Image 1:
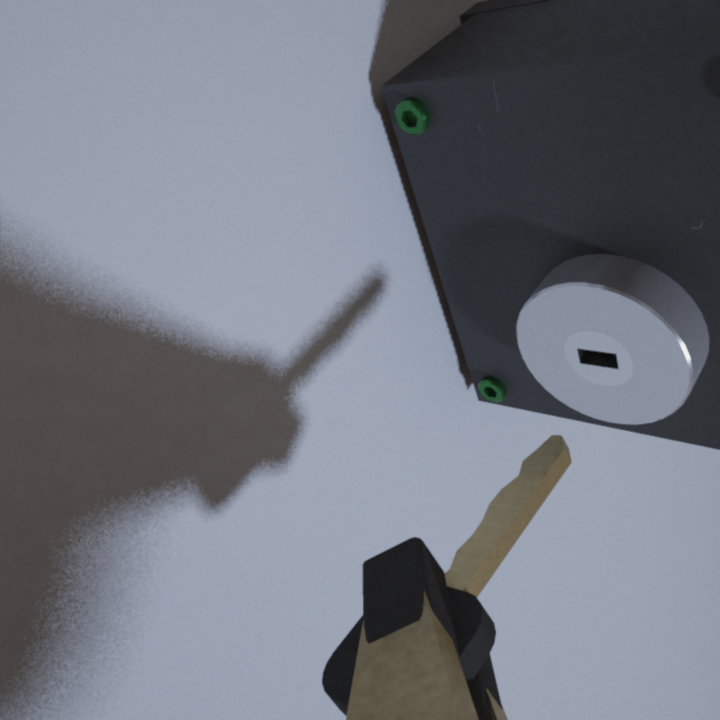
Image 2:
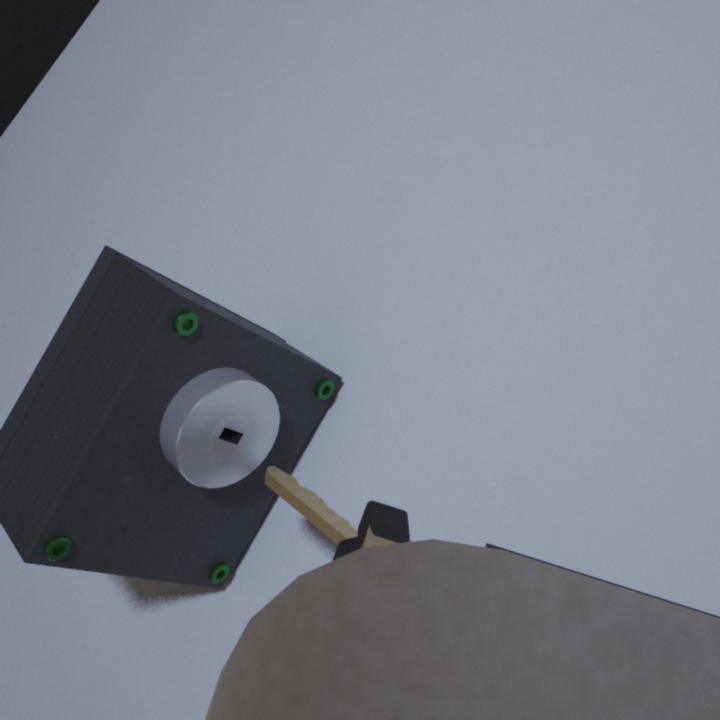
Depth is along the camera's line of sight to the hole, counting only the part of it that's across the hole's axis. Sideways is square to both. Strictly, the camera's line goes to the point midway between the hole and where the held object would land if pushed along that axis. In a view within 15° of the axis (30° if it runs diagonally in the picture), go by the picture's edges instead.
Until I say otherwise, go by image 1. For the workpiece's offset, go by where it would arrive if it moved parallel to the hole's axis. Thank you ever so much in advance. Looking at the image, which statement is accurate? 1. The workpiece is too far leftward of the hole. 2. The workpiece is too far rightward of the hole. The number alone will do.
2

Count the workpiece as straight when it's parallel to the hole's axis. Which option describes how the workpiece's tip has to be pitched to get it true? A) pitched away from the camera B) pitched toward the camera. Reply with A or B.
A

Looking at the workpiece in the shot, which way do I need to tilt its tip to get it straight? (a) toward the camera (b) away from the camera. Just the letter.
b

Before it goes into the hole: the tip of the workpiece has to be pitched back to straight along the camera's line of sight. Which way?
Away from the lens

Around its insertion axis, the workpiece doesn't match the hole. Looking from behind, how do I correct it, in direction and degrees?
Clockwise by 17°

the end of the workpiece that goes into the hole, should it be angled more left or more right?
left

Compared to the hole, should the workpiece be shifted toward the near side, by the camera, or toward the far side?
Toward the far side, 1 mm.
